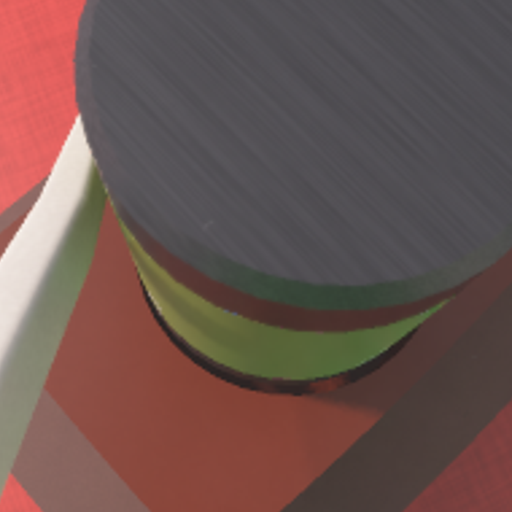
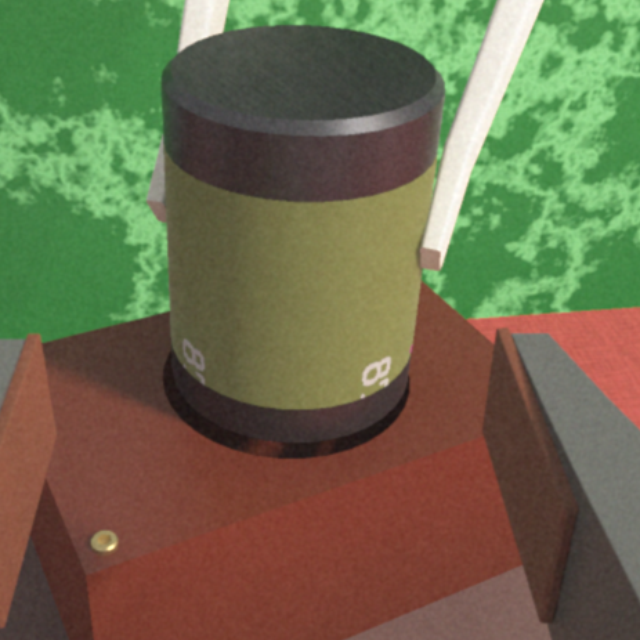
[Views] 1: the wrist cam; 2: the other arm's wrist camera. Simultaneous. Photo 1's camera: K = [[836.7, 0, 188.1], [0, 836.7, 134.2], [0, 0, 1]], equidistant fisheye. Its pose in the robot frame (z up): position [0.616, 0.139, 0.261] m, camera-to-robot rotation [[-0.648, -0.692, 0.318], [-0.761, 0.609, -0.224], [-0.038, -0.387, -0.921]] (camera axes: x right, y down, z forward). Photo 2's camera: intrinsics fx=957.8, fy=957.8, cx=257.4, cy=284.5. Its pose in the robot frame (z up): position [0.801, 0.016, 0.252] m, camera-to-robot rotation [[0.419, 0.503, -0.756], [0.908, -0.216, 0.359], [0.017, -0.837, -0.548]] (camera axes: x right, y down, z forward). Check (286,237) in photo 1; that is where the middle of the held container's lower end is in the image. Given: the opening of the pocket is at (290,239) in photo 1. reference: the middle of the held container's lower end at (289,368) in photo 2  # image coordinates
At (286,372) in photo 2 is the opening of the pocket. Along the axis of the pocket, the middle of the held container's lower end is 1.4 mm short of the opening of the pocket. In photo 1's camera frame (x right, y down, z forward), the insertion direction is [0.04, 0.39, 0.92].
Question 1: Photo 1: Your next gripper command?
It's lined up and straight, so push it straight in.
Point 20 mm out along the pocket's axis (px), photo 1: (299,207)
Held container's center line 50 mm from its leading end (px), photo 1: (313,135)
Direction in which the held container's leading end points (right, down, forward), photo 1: [0.04, 0.39, 0.92]
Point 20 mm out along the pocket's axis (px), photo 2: (289,304)
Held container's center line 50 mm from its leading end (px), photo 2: (298,183)
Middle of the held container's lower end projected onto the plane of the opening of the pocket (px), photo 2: (289,373)
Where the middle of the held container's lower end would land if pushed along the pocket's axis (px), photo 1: (286,239)

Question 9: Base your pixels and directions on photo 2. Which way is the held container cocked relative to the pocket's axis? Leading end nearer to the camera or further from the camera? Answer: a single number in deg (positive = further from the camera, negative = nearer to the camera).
0
